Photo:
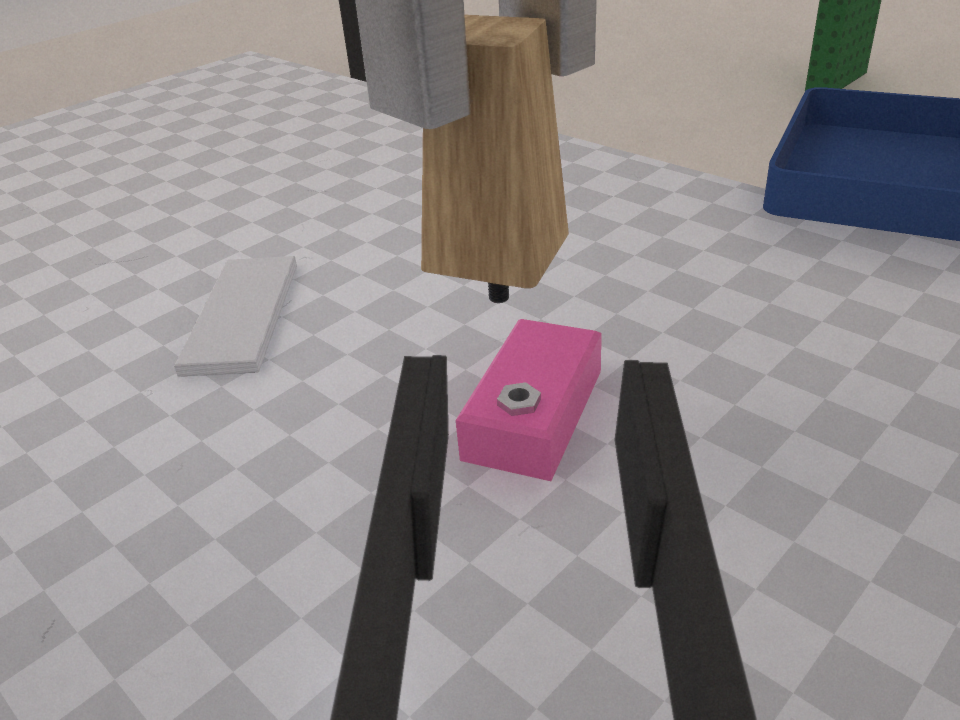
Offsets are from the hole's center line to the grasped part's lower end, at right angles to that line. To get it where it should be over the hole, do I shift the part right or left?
right

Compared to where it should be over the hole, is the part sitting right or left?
left

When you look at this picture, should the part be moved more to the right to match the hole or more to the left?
right

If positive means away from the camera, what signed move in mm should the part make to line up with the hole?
+1.7 mm

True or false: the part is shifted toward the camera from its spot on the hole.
True

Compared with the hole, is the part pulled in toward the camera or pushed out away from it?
Pulled in
